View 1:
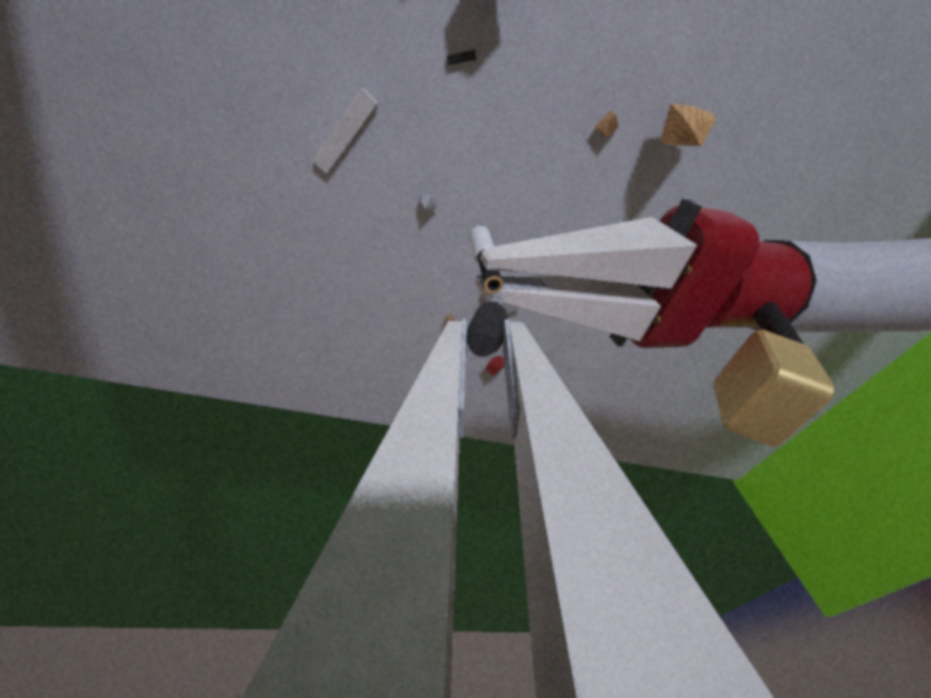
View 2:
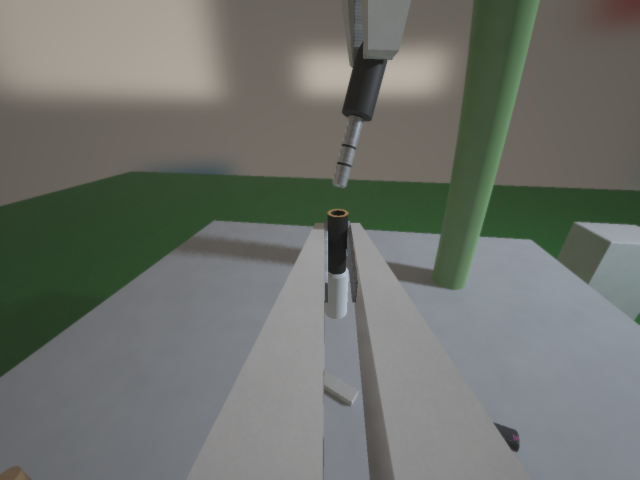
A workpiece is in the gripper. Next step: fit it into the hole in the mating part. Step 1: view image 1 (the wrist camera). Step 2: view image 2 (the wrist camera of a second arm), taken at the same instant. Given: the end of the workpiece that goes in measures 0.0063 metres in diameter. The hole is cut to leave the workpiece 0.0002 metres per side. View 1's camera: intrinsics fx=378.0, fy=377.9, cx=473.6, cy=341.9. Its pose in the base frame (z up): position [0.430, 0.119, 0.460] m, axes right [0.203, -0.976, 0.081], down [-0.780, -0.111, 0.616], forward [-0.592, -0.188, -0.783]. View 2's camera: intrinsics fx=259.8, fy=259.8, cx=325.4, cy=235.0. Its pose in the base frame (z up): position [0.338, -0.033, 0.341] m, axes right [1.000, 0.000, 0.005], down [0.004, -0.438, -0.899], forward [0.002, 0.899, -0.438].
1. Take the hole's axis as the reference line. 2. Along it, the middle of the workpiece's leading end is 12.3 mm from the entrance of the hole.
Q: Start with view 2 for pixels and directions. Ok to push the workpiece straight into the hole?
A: No. Swing the workpiece's rear end 13 degrees to the left and 18 degrees nearer to the camera, pivoting on its leading end. Then guide it straight in.
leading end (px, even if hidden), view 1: [497, 298]
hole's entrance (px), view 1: [493, 284]
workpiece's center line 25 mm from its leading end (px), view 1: [492, 313]
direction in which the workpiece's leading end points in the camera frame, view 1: [0.14, -0.36, 0.92]
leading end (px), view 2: [338, 186]
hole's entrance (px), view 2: [337, 213]
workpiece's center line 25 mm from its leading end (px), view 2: [353, 128]
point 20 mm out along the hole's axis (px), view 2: [339, 169]
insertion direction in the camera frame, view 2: [0.00, 0.89, 0.46]
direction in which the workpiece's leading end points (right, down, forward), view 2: [-0.25, 0.96, 0.16]
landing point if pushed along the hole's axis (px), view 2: [337, 213]
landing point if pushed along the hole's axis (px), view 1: [493, 285]
